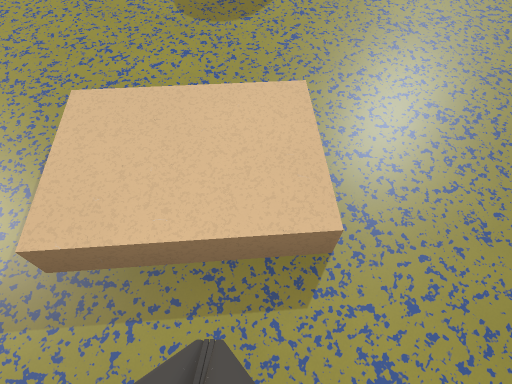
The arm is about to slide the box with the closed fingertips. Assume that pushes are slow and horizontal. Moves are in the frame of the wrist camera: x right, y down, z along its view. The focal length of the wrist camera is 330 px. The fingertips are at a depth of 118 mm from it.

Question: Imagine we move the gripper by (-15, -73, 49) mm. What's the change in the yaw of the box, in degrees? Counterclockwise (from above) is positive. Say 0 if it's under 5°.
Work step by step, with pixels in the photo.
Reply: The push goes from (209, 361) to (193, 166).
In the photo, it goes mostly up.
The center of mass is at (191, 165). Projected to the push's height, it's at (190, 161).
The push's line passes through the center of mass.
Pushing up, through the center of mass, slides it with almost no turn.
Answer: 0
